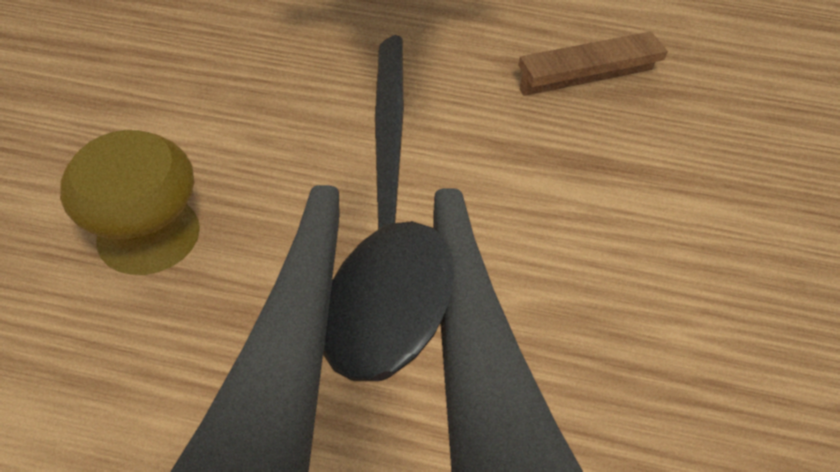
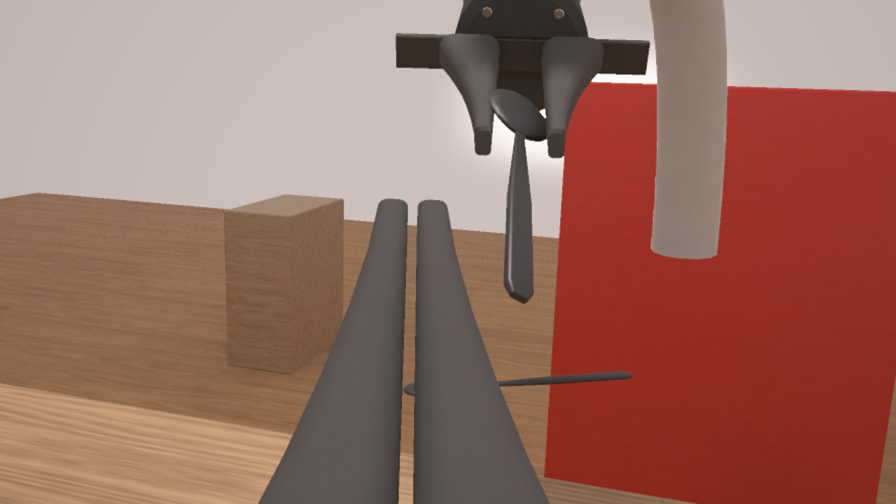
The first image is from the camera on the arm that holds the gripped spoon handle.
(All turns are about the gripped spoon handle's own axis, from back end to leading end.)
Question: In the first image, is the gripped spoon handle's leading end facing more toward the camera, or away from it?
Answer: Away
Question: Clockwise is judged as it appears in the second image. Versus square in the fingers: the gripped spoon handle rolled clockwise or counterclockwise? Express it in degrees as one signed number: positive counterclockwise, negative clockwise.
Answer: -30
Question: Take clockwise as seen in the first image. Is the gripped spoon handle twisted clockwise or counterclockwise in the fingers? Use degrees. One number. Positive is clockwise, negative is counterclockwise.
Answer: -30
